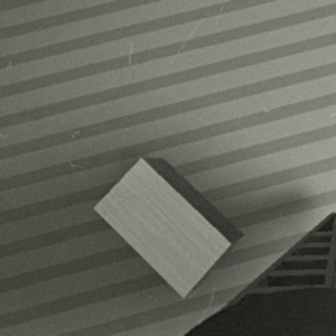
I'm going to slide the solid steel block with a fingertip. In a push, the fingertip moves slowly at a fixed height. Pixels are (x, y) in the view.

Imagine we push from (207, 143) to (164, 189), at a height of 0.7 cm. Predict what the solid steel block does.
It slides, and turns counterclockwise by about 30° (seen from above).
